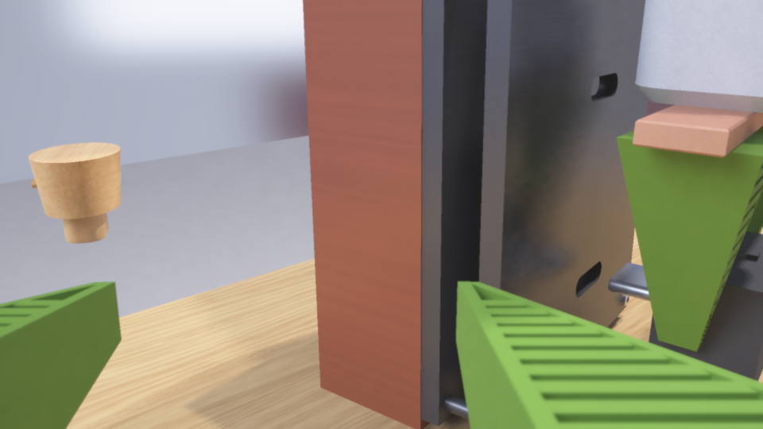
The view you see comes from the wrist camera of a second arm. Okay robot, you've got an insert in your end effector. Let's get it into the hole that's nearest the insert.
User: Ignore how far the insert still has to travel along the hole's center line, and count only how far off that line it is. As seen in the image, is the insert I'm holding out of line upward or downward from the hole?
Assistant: upward
